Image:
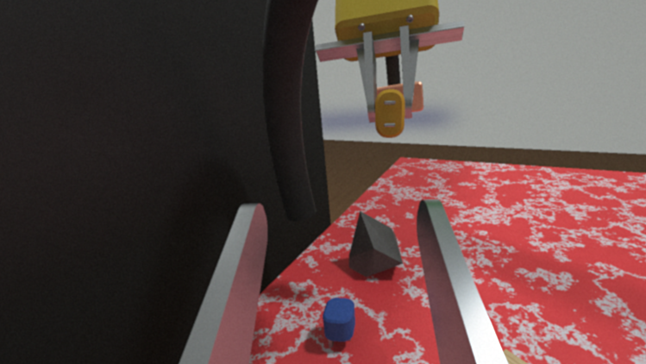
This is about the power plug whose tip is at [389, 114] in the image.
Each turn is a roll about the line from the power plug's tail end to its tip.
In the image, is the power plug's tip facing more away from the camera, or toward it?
Toward
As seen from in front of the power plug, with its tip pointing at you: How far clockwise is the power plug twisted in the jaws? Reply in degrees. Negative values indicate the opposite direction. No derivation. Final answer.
4.2
